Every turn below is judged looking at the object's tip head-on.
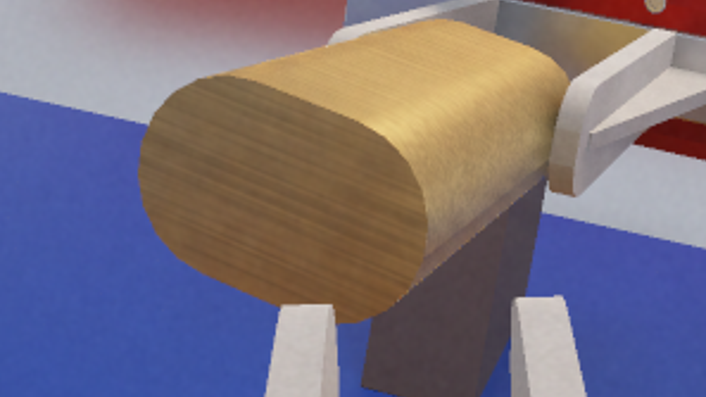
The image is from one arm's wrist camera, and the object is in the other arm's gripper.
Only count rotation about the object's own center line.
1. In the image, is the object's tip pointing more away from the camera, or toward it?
Toward
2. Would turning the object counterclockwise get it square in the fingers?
Yes
